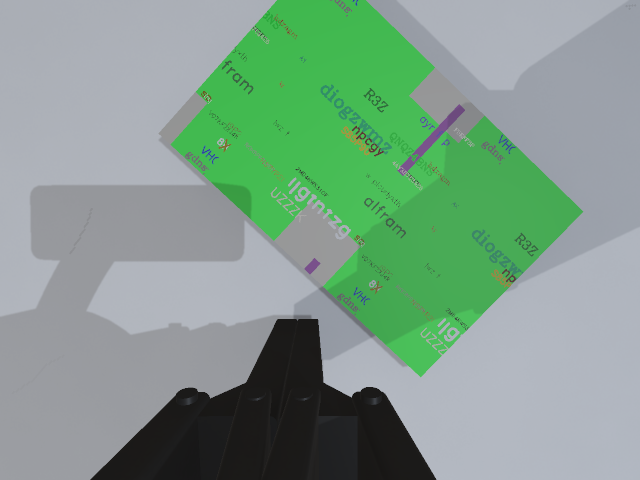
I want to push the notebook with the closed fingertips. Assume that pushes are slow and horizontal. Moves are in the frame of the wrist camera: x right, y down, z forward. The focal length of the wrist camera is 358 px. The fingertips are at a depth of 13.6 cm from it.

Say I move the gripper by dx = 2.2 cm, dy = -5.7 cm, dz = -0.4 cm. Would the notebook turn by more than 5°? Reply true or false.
false

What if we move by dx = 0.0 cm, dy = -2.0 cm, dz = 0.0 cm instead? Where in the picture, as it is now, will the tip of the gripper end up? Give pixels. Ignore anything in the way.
(299, 294)
